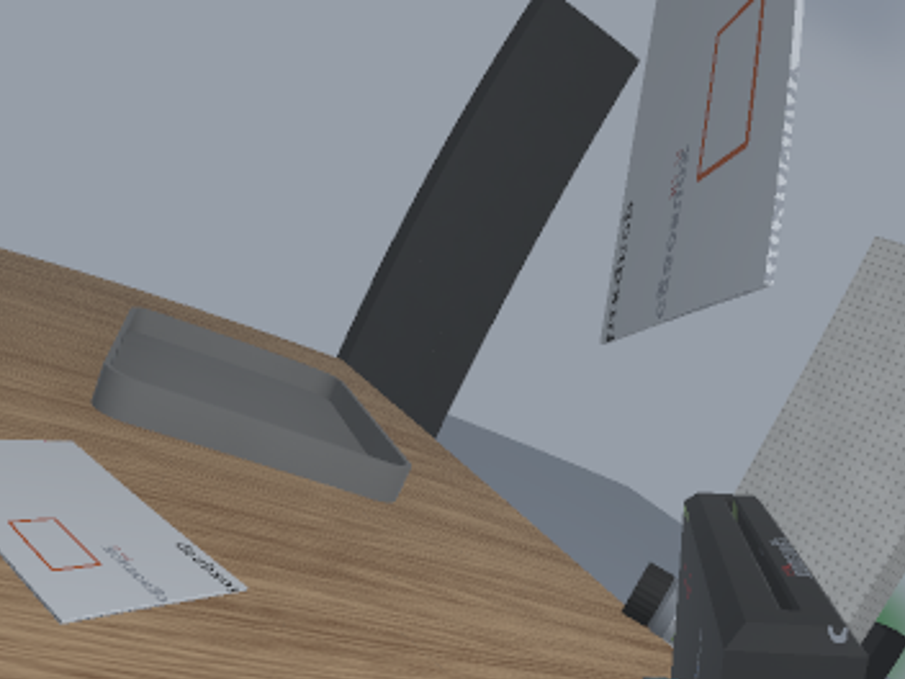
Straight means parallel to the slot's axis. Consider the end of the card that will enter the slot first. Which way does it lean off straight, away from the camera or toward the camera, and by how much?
Toward the camera, 10.7°
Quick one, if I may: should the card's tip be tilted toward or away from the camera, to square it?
Away
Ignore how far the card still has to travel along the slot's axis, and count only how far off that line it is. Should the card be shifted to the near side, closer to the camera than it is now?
No
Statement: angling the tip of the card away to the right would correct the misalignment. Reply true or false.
true
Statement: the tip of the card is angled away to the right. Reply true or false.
false
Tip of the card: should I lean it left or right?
Right.
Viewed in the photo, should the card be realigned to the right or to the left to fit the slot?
Right
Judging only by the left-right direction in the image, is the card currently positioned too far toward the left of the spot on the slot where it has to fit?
Yes
